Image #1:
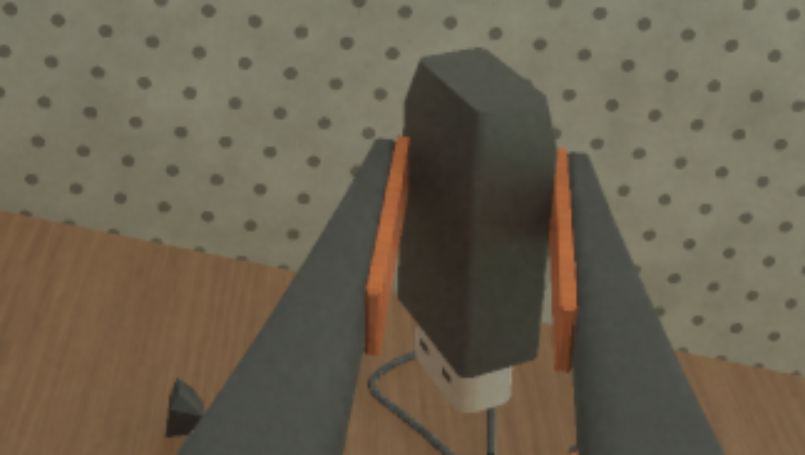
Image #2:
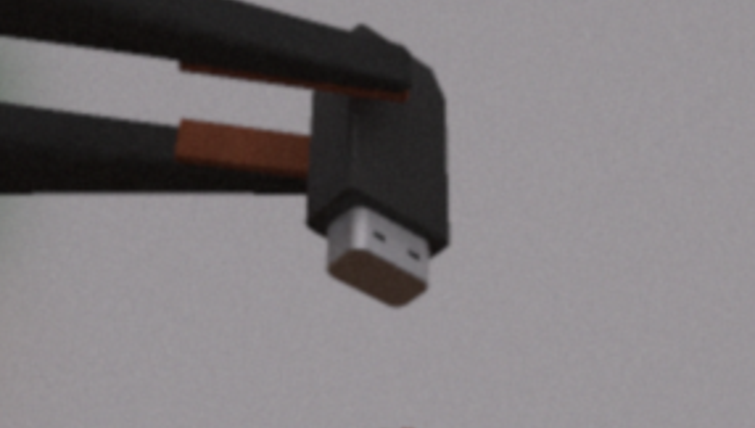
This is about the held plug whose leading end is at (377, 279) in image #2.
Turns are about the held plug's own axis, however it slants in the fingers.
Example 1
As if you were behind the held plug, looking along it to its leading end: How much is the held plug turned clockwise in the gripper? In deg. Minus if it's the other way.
-31
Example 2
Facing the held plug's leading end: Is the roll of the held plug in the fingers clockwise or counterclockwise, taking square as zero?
clockwise
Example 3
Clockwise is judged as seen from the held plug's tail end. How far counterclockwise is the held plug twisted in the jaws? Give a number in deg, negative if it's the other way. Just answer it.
31
